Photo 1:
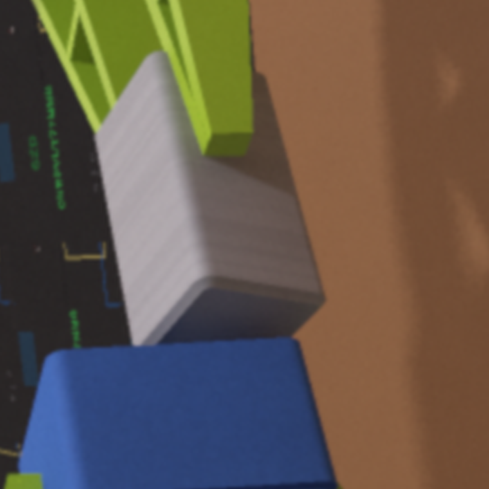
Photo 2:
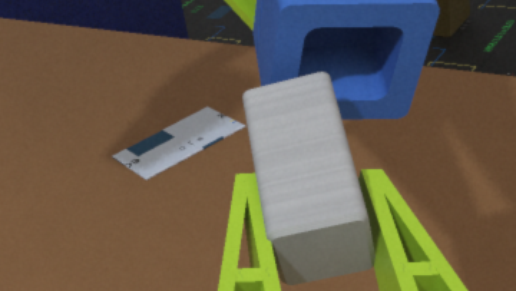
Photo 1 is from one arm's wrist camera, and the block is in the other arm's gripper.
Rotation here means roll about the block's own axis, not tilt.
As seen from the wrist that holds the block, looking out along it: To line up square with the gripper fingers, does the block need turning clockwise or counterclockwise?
clockwise

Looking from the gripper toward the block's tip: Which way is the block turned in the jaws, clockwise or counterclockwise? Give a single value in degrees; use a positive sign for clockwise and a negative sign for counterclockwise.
-17

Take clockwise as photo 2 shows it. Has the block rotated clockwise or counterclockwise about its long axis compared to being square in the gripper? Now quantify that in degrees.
17 degrees counterclockwise
